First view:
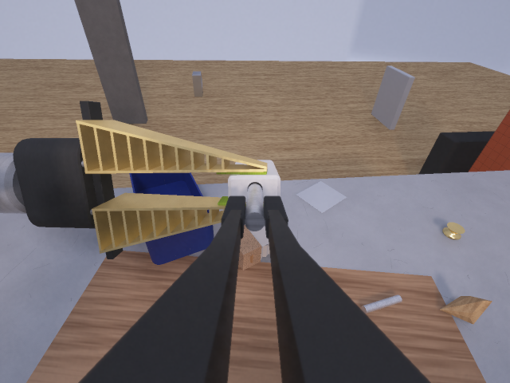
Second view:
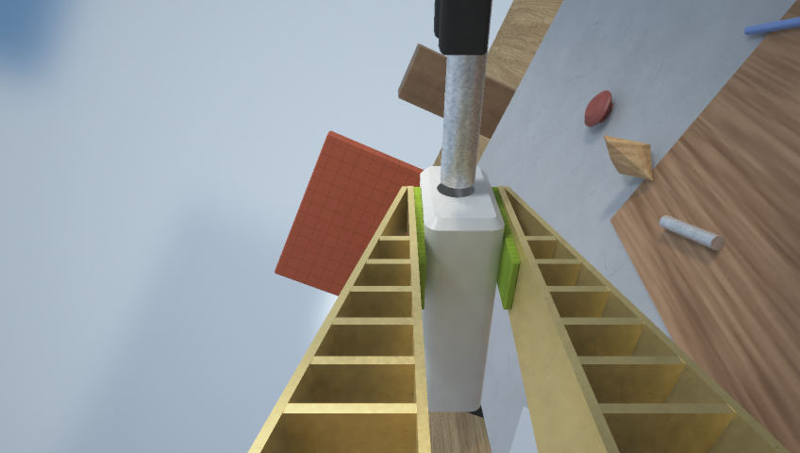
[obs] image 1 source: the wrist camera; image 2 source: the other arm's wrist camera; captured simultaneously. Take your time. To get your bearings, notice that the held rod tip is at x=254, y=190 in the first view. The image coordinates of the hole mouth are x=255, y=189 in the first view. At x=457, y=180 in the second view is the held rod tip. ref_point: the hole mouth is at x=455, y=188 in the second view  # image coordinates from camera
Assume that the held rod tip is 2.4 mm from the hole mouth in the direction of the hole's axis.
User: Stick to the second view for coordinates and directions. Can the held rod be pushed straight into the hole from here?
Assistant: Yes. It's lined up and straight, so guide it straight in.
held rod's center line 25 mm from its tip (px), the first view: x=254, y=202
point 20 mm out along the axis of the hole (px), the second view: x=460, y=116
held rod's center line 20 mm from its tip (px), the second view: x=463, y=107
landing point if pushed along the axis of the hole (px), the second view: x=456, y=188
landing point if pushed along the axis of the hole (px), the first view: x=254, y=189
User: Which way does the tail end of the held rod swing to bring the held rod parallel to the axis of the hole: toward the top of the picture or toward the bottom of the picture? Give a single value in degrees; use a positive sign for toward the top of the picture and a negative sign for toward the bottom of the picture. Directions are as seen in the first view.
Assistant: 0
